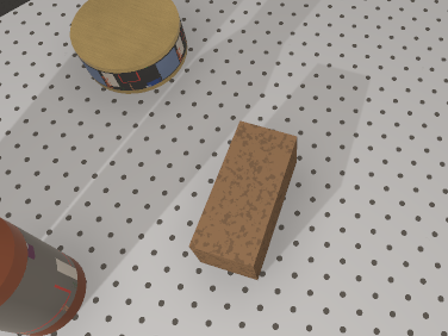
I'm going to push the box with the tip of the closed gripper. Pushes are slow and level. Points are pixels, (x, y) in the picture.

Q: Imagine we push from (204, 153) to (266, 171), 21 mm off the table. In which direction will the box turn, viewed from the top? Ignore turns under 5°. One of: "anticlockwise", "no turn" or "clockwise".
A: clockwise
